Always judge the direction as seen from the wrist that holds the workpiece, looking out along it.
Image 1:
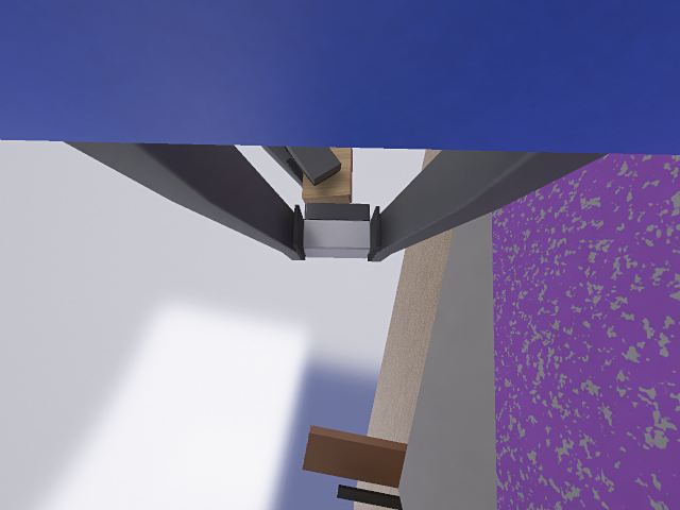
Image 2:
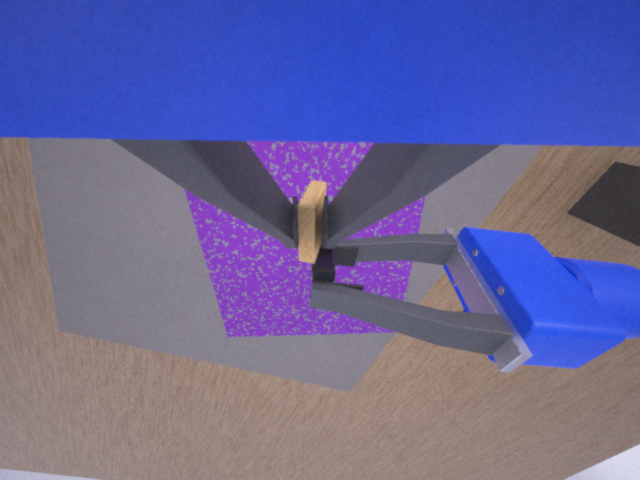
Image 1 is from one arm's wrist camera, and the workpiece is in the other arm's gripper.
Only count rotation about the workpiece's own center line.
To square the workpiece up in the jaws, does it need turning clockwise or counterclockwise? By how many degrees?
counterclockwise, 14°
